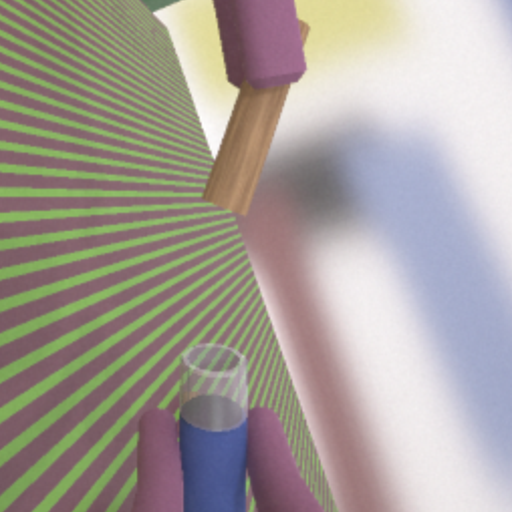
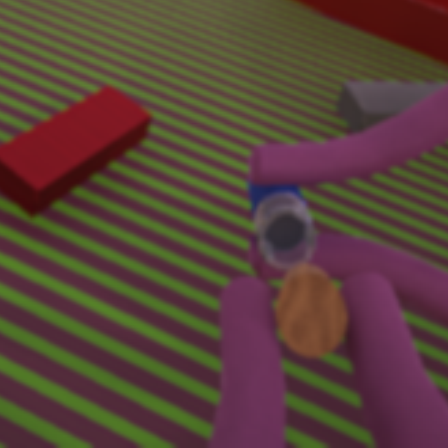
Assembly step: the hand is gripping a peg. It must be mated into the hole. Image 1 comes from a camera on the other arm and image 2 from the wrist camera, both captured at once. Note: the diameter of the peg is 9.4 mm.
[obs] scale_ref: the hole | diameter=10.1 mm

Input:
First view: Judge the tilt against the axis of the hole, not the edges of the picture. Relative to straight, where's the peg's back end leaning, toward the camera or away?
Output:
It's leaning away from the camera.
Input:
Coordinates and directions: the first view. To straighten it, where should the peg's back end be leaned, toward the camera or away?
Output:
It should be leaned toward the camera.
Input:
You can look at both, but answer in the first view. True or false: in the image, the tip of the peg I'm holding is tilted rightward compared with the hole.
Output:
False
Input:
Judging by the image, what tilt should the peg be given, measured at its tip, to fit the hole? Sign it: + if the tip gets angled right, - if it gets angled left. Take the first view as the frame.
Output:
18.6°
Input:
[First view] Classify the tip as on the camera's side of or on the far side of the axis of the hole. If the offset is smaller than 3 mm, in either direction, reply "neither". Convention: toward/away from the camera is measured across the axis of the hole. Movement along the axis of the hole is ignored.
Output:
neither
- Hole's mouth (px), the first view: [213, 358]
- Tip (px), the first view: [223, 207]
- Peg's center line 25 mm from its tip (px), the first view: [264, 89]
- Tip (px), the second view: [306, 294]
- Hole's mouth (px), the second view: [286, 239]
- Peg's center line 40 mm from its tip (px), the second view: [311, 313]
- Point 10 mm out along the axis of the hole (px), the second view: [292, 258]
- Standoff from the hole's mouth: 29 mm
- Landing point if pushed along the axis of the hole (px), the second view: [288, 231]
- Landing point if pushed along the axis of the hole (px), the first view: [221, 359]
